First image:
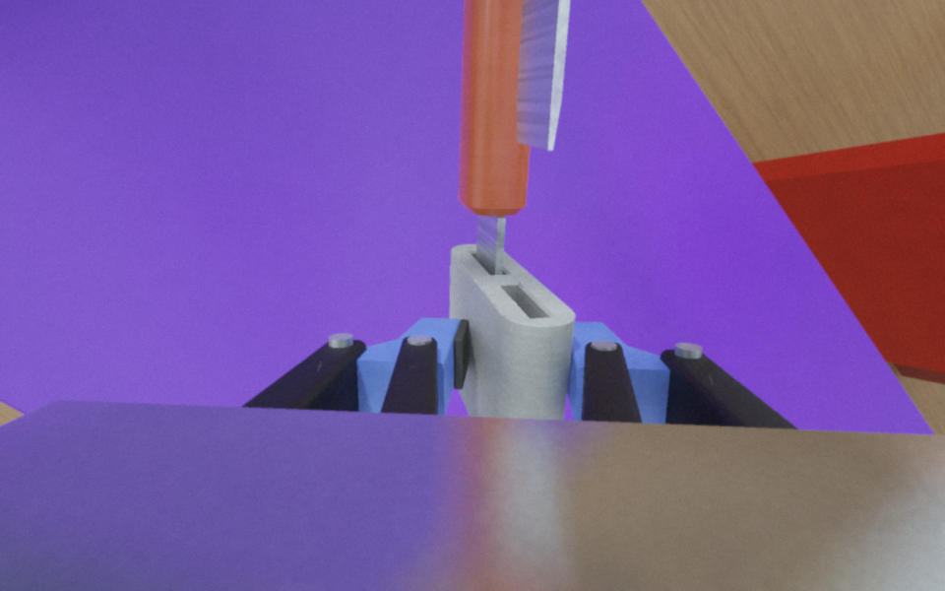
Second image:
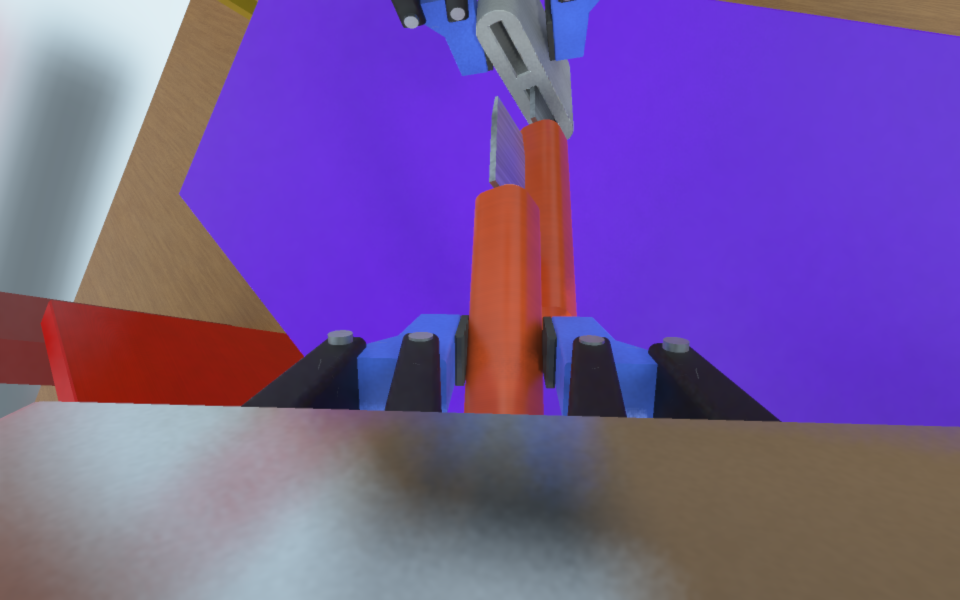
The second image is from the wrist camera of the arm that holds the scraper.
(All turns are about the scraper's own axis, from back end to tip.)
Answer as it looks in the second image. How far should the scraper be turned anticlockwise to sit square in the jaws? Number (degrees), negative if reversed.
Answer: -27

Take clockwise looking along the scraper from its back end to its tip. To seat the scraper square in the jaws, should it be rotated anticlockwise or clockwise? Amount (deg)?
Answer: Clockwise, 27 degrees

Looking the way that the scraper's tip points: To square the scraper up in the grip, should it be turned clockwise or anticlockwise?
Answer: Clockwise

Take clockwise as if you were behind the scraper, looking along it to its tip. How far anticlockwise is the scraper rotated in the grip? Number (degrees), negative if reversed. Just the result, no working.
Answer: 27
